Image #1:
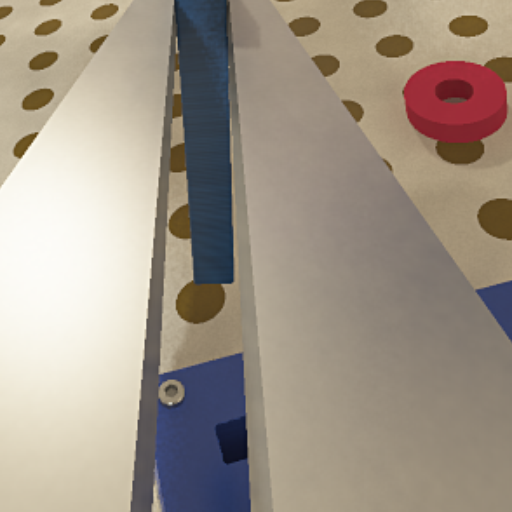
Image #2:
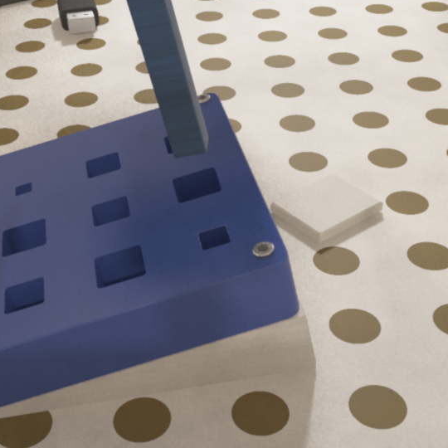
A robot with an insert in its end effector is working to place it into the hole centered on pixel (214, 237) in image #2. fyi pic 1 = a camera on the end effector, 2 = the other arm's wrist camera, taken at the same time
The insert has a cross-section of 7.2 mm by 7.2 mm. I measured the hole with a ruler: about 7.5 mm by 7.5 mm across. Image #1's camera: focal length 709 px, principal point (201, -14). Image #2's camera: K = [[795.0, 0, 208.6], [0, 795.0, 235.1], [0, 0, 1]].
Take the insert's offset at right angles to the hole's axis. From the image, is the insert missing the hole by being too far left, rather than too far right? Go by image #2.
No
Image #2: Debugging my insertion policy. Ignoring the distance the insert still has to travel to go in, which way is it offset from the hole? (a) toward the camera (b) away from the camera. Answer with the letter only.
a
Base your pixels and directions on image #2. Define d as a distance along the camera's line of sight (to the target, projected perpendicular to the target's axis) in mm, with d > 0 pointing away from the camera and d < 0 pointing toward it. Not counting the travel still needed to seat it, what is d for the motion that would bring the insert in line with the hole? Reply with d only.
10.8
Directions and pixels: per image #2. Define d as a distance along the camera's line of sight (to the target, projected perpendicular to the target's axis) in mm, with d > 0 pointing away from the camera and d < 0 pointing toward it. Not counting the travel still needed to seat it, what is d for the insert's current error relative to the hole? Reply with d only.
-10.8
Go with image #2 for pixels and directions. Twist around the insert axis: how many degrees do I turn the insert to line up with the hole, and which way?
14°, counterclockwise
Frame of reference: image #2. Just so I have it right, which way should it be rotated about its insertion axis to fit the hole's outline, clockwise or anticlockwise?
Anticlockwise
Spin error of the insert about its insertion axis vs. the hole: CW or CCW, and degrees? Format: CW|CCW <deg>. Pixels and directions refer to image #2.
CW 14
